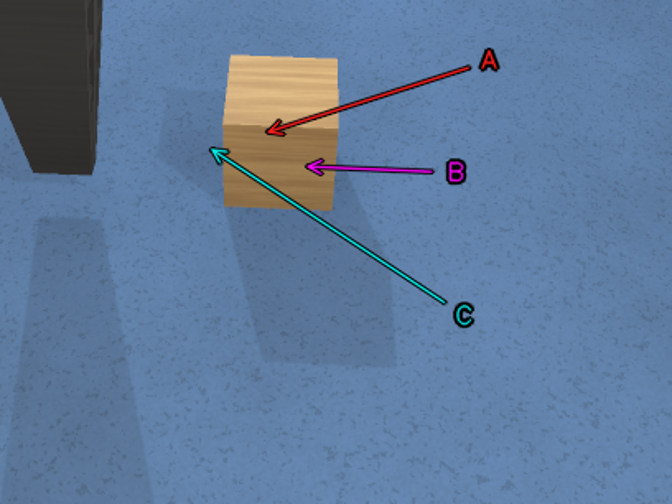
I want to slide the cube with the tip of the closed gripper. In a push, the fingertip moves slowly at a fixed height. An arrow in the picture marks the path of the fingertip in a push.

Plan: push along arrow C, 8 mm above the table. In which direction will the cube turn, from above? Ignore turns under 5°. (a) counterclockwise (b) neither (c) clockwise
c
